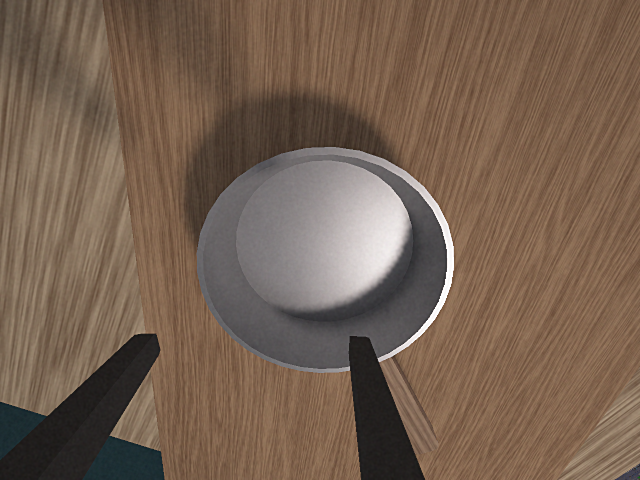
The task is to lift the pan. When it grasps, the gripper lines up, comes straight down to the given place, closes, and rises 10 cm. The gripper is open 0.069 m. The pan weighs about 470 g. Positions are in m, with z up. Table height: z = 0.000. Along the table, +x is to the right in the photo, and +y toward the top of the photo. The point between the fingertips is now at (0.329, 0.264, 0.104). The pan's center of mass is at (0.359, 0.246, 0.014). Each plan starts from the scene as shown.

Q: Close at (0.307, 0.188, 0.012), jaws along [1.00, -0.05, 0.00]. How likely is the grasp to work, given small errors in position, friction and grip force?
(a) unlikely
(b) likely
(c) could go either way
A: a

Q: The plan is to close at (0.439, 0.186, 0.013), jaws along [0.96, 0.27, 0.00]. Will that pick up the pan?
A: No.

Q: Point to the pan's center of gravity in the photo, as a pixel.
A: (330, 266)
